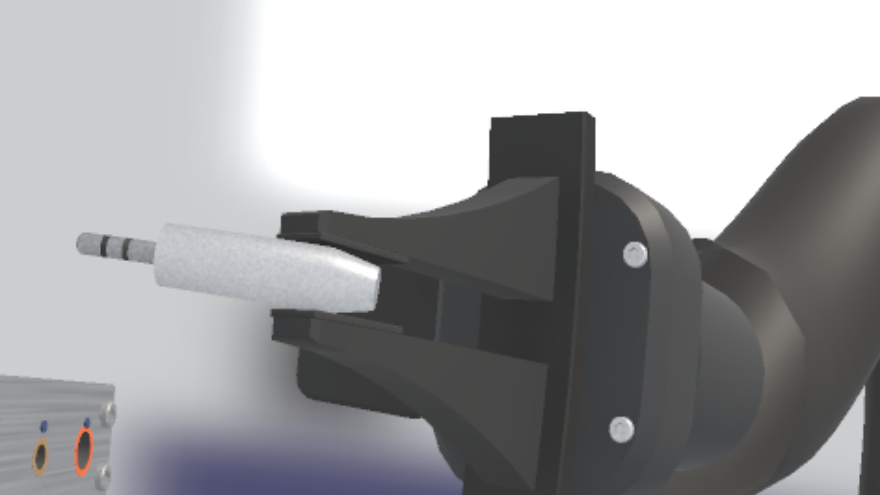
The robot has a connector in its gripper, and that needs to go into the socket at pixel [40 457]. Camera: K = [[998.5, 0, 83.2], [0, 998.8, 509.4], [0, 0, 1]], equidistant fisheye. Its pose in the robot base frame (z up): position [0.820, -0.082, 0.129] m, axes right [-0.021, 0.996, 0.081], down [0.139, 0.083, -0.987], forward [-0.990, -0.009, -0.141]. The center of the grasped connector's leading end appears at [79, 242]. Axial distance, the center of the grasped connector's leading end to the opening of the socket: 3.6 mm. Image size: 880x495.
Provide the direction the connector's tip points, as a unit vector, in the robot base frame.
[-0.34, -0.93, 0.09]
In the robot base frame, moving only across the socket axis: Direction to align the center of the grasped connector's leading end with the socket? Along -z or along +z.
-z
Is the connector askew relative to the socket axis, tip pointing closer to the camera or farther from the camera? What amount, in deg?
1 degree farther
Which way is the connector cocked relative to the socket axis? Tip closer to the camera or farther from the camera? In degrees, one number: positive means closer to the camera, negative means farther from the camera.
-1
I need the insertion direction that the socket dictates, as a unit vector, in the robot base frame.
[-0.33, -0.95, 0.00]
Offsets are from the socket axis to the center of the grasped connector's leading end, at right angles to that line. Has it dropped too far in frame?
No
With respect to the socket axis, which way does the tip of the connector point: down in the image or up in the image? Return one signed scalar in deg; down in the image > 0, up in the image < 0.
-5
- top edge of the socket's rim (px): [41, 444]
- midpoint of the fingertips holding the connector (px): [295, 274]
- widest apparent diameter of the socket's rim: 26 px
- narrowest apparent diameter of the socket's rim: 10 px
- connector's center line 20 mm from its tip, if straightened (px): [204, 248]
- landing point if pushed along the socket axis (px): [58, 242]
